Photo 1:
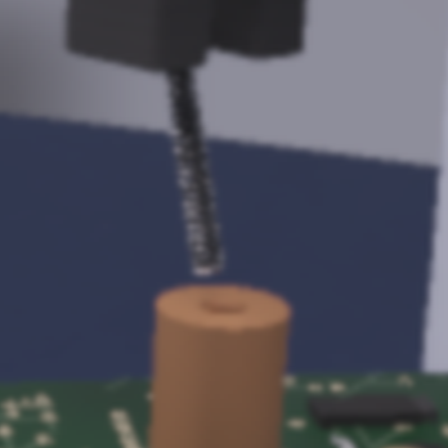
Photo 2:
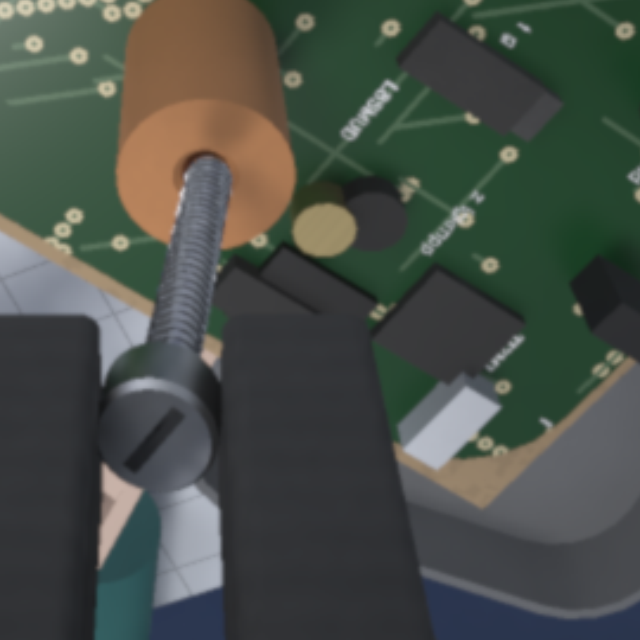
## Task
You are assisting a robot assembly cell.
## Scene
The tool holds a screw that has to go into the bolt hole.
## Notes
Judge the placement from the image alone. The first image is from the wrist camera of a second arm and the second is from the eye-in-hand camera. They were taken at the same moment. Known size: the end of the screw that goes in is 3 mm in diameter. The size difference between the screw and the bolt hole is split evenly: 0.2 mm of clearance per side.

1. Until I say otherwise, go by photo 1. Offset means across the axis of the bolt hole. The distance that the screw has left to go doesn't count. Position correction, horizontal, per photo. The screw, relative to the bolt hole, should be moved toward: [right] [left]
Right
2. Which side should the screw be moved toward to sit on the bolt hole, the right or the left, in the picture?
right
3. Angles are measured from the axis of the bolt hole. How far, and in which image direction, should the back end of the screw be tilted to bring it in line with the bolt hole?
11° to the right
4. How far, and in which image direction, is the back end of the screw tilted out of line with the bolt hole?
11° to the left
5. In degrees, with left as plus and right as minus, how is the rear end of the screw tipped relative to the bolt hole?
+11°
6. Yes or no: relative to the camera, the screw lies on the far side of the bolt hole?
Yes
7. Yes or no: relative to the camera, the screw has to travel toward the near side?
Yes
